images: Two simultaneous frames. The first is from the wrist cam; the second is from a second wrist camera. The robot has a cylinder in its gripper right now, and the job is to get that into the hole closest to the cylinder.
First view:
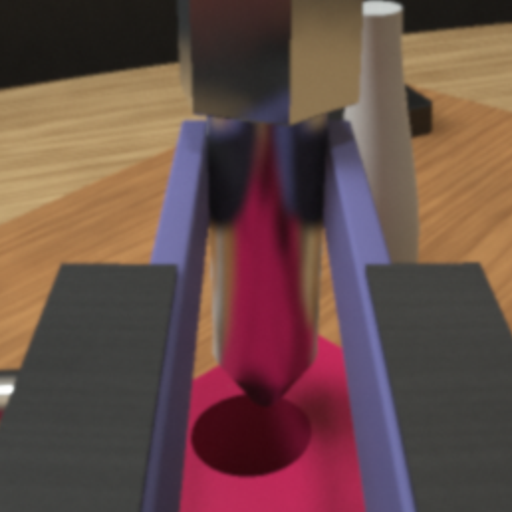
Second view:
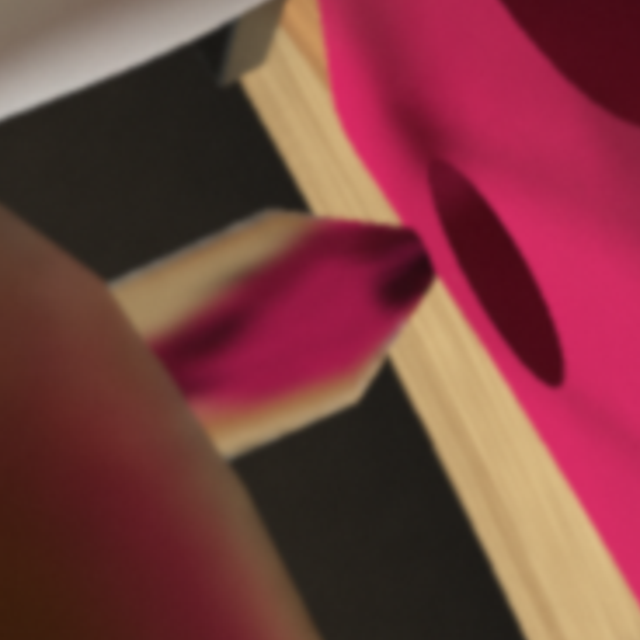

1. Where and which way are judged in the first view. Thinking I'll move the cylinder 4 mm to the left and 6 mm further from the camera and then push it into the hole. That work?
No. That move goes the wrong way. Swing the cylinder's rear end 4 degrees to the left, pivoting on its tip. Shift the cylinder 4 mm to the left and 6 mm nearer to the camera. Then guide it straight in.

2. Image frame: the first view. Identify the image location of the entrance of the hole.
(251, 433)

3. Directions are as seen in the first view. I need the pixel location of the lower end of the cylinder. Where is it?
(265, 397)

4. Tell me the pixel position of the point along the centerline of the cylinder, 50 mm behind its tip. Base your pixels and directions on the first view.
(266, 188)

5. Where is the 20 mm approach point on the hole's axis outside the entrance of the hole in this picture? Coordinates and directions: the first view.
(244, 361)

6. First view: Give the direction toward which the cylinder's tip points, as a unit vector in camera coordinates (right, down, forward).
[0.00, 0.91, 0.42]

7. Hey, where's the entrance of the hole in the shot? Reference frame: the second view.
(495, 274)

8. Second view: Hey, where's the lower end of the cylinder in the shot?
(422, 254)

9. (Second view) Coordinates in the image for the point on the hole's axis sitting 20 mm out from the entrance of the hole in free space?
(325, 369)

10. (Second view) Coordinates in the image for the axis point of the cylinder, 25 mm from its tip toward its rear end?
(205, 354)

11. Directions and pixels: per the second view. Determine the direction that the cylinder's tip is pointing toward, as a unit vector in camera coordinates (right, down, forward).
[0.90, -0.42, -0.14]

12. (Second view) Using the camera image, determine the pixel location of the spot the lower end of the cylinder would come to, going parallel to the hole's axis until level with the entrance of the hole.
(460, 233)

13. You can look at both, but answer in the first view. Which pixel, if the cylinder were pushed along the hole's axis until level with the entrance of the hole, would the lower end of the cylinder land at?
(266, 412)
